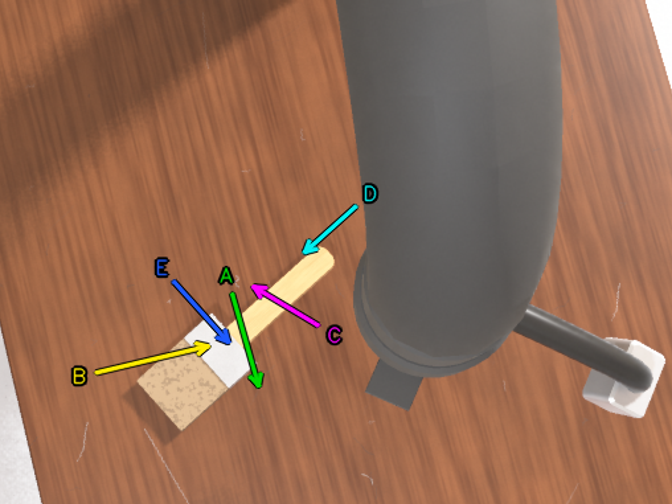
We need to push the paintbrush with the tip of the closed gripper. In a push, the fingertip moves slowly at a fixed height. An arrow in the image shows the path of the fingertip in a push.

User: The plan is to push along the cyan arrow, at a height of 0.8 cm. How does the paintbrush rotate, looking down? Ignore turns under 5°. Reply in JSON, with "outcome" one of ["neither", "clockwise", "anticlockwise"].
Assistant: {"outcome": "neither"}
